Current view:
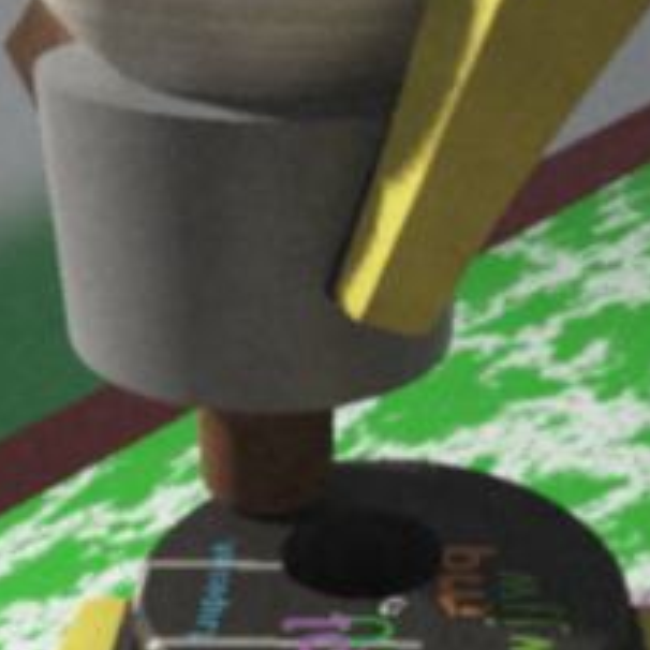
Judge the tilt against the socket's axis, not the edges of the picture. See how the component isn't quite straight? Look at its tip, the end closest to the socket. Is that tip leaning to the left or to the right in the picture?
Left
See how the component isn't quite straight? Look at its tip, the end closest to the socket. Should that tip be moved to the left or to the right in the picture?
Right
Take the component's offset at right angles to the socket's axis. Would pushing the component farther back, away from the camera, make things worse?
Yes
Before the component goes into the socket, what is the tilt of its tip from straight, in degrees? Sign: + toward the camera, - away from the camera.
-4.9°
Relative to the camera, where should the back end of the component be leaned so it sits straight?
Away from the camera
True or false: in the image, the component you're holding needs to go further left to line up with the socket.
False
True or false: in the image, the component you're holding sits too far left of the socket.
True
